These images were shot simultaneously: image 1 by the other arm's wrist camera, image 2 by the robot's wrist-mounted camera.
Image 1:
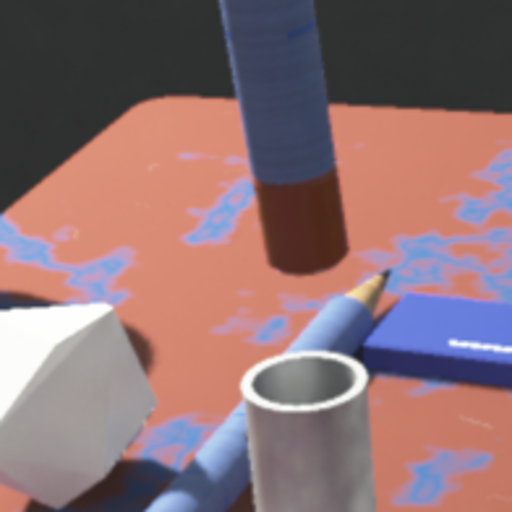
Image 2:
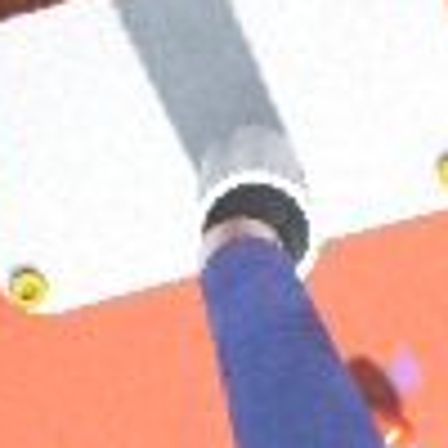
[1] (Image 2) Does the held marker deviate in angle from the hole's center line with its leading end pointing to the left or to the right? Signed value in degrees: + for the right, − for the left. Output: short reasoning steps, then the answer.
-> Leading end at (240, 261)
50 mm back along its center line: (281, 373)
If it were straight, that would be at (242, 377)
The difference has a component of 39.4 px to the right
At about 11.02 px/mm, that's 39.4 / 11.02 = 3.6 mm
Its rear end leans asin(3.6 / 50) = 4° that way, so its leading end points to the left
Final answer: -4
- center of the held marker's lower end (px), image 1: (308, 260)
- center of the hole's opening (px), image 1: (304, 380)
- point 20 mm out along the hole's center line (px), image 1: (291, 246)
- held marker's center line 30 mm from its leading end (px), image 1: (273, 41)
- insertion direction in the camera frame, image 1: [0.06, 0.84, 0.54]
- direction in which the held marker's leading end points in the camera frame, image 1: [0.12, 0.82, 0.56]
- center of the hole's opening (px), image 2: (255, 235)
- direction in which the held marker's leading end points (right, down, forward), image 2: [-0.12, -0.38, 0.92]
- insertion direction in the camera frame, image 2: [-0.05, -0.39, 0.92]
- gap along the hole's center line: 17.8 mm
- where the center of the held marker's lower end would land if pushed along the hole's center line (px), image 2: (240, 233)
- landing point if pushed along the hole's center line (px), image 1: (319, 378)
